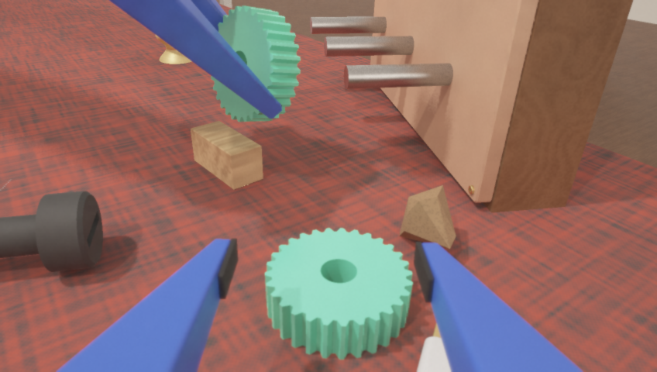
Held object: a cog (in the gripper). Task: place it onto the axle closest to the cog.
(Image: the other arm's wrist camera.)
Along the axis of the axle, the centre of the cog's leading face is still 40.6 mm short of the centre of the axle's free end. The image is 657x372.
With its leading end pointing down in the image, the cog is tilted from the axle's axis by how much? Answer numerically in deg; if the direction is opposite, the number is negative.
3
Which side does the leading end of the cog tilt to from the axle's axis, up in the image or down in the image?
Down
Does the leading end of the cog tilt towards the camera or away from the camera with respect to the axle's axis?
Away
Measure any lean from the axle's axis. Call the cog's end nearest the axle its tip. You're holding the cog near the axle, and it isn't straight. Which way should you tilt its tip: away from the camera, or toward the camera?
toward
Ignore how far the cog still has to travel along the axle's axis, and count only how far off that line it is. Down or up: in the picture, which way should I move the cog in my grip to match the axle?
down
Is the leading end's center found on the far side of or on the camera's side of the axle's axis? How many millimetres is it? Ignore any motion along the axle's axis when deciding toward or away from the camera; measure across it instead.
Unclear from this view: somewhere between 11.0 mm to the camera's side and 0.0 mm. A closer look or another angle would help.
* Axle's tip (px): (346, 77)
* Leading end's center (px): (265, 66)
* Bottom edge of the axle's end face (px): (346, 88)
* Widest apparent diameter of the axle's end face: 23 px
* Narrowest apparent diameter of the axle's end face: 5 px
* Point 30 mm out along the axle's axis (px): (287, 79)
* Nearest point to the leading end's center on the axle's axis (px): (266, 79)
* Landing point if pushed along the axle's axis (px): (346, 64)
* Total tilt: 34°
